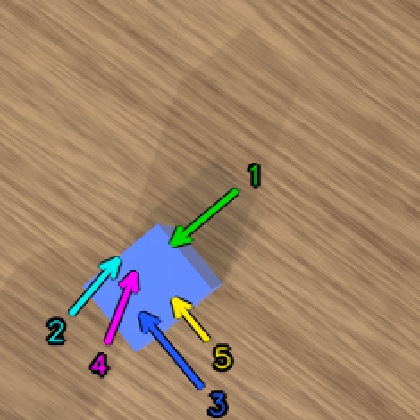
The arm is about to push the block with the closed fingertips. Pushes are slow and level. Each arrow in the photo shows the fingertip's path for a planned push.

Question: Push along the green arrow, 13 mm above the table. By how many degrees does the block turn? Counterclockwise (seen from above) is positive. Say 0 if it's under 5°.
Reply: 15
